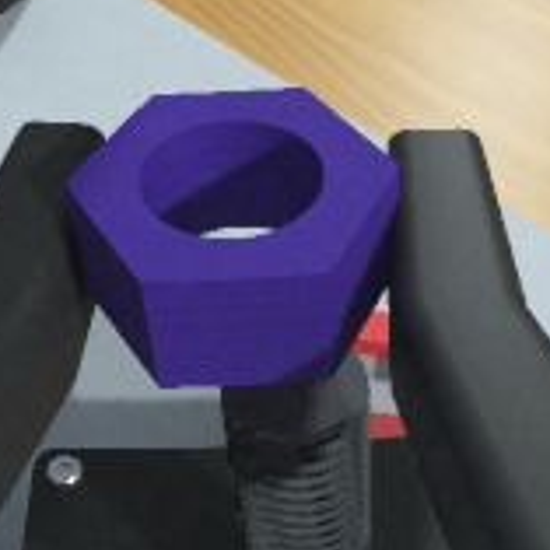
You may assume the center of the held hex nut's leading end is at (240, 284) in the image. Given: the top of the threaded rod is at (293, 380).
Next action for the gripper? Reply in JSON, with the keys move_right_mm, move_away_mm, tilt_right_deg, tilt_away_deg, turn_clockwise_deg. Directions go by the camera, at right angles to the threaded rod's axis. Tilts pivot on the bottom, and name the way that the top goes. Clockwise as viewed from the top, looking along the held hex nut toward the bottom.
{"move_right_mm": 4.4, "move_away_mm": 0.1, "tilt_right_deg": 0, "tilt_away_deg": 0, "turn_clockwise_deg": 0}
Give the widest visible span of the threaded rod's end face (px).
140
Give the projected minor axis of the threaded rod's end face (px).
104
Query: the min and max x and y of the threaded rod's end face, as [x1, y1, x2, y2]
[224, 330, 364, 434]
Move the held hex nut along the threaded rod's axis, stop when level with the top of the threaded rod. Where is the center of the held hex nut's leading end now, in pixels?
(251, 384)
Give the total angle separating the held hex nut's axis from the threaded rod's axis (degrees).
0
